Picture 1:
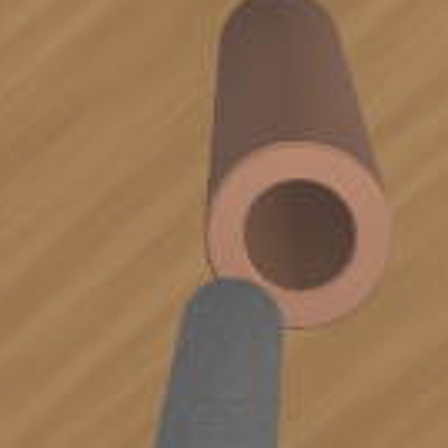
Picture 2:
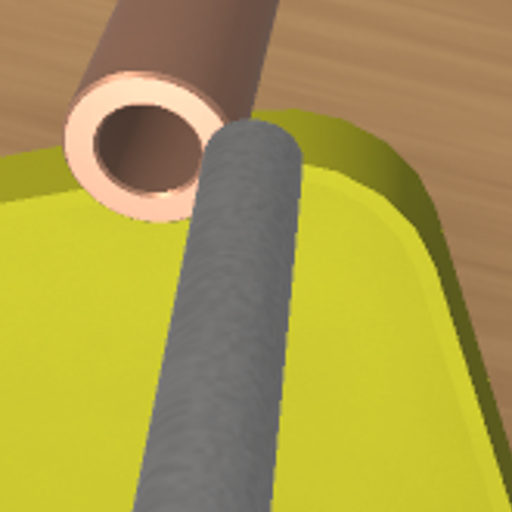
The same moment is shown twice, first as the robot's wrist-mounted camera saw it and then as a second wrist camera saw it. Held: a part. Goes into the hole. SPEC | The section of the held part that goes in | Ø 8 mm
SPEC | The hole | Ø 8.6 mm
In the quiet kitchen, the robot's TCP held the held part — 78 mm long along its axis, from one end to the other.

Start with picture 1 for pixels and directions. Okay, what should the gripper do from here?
Tilt the part's back end 3 deg to the right, pivoting on its tip. Move the part 5 mm to the right and 7 mm nearer to the camera. Then guide it straight in.

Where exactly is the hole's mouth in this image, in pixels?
(298, 237)

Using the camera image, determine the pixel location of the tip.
(232, 328)

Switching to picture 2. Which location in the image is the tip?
(253, 160)

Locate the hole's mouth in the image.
(148, 151)

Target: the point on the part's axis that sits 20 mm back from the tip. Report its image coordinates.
(226, 347)

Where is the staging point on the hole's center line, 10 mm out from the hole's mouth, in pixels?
(120, 231)

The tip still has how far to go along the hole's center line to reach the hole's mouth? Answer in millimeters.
0 mm

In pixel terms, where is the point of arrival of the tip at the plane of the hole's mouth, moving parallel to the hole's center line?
(254, 157)

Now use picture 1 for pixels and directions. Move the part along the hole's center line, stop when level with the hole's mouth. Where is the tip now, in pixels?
(232, 326)
